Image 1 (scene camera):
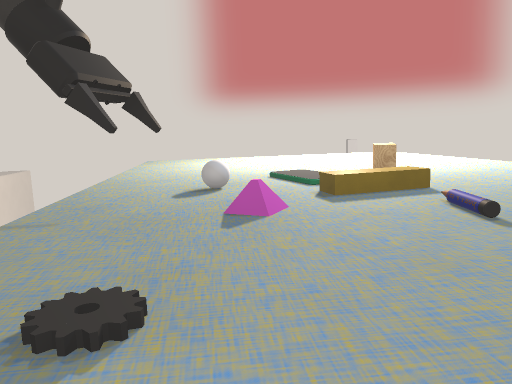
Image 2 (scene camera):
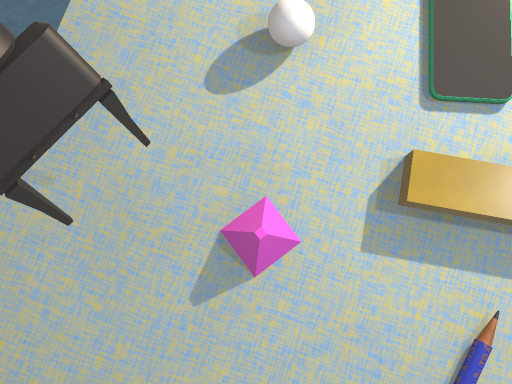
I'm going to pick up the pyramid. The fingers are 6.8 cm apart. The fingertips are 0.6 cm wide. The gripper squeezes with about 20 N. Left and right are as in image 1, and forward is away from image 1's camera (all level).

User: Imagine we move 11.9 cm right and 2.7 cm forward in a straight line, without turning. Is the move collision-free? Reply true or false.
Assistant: true
